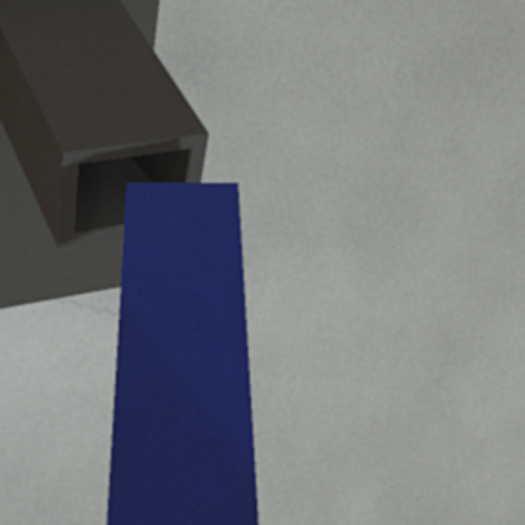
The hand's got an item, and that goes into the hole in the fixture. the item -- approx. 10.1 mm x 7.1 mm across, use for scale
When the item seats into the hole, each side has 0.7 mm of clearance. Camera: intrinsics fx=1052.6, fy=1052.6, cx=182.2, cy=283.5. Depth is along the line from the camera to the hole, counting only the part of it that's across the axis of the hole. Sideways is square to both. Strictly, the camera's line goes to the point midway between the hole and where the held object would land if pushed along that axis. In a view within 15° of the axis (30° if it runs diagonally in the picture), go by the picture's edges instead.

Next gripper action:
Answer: Swing the item's back end 19° right and 9° to the far side, pivoting on its tip. Roll it 7° clockwise, as seen from its back end. Shift the item 3 mm left and 2 mm to the far side. Then push it straight in.
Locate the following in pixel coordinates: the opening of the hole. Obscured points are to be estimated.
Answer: [132, 191]
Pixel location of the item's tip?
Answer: [182, 212]
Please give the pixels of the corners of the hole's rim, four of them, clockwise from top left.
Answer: [79, 164], [191, 149], [181, 216], [74, 233]
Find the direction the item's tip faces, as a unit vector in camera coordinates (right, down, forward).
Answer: [0.00, -0.70, 0.71]
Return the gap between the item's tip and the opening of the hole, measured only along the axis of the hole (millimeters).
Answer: 8
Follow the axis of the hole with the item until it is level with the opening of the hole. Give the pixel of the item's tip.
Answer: [152, 162]
